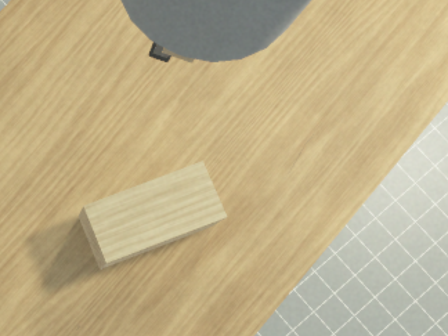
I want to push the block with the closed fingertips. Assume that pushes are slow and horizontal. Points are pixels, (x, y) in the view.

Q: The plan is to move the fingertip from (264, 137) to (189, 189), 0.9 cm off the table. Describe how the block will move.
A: It slides along with almost no turn.
